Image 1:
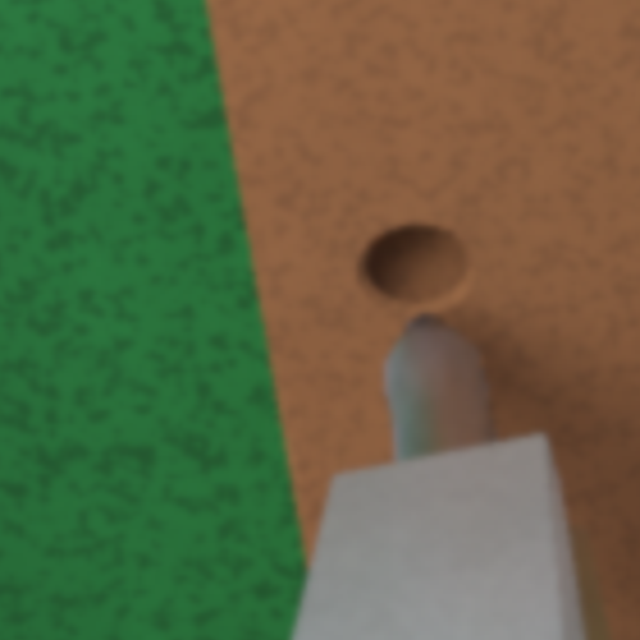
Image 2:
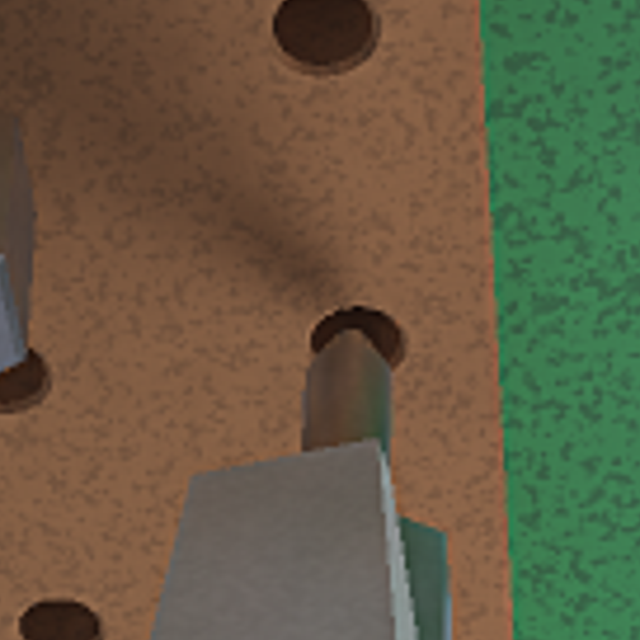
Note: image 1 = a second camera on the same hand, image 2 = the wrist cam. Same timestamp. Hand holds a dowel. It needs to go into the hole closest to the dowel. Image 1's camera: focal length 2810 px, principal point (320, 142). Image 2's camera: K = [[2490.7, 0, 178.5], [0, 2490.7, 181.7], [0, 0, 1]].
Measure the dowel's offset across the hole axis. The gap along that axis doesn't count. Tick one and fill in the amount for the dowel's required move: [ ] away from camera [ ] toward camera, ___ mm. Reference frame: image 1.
Toward camera, 3 mm
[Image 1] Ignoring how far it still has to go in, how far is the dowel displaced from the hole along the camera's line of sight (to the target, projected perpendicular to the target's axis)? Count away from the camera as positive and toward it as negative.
+3 mm
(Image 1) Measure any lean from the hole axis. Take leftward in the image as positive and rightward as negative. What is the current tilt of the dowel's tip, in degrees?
5°
